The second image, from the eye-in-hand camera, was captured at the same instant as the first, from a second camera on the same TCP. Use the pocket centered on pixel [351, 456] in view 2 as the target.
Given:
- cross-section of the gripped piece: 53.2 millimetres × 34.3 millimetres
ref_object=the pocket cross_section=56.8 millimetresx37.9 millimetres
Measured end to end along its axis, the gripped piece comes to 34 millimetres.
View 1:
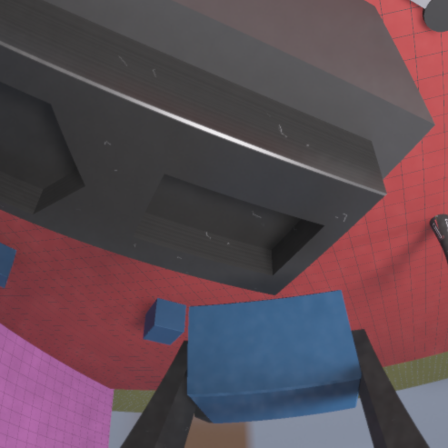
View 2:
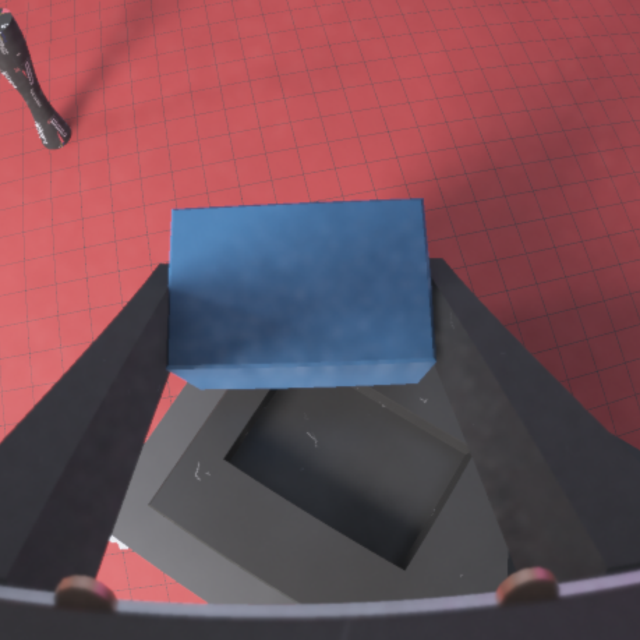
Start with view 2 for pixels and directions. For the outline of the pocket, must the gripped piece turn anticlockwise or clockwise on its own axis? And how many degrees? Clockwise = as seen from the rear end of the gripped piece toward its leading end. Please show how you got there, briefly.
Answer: Across its leading end, its midline runs from (204, 322) to (410, 315)
Matched to the pocket, that would run from (221, 268) to (396, 372)
So it's rolled about 33° anticlockwise
Answer: clockwise, 33 deg
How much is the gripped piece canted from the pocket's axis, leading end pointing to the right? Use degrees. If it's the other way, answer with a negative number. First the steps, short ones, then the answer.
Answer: Leading end at (306, 319)
30 mm back along its center line: (299, 286)
If it were straight, that would be at (306, 274)
The difference has a component of 7.8 px to the left
At about 4.86 px/mm, that's 7.8 / 4.86 = 1.6 mm
Its rear end leans asin(1.6 / 30) = 3° that way, so its leading end points to the right
Answer: 3
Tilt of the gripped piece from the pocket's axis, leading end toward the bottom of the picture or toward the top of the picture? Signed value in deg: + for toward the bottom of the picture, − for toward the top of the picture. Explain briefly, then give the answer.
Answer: Leading end at (306, 319)
30 mm back along its center line: (299, 286)
If it were straight, that would be at (306, 274)
The difference has a component of 11.8 px toward the bottom of the picture
At about 4.53 px/mm, that's 11.8 / 4.53 = 2.6 mm
Its rear end leans asin(2.6 / 30) = 5° that way, so its leading end points toward the top of the picture
Answer: -5
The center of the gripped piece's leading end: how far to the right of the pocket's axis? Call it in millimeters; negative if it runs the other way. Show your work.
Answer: Leading end at (306, 319), pocket at (351, 456)
Gap along the axis ≈ 19.8 mm
Pushed straight in, it lands at (306, 341)
Its miss has a component of 43.2 px to the left
Scale that way ≈ 3.69 px/mm
Offset = 43.2 / 3.69 = 11.7 mm
Answer: -11.7
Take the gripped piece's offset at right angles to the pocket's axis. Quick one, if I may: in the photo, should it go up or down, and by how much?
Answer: Down, 32.2 mm
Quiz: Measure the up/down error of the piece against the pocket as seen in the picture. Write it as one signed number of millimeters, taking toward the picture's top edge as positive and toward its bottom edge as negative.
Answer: +32.2 mm
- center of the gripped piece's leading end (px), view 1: (269, 321)
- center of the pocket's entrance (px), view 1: (225, 233)
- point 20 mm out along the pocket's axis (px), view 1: (223, 284)
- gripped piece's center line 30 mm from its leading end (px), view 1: (278, 394)
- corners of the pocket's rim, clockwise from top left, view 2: (299, 344), (476, 449), (405, 570), (222, 459)
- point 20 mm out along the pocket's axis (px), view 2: (356, 447)
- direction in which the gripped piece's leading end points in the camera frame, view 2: [0.07, 0.30, 0.95]
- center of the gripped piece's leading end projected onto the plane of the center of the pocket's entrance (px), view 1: (267, 277)
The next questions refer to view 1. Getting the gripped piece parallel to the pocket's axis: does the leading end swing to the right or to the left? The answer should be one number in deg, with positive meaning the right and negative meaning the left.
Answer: 2
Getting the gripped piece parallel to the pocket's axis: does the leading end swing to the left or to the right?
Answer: right
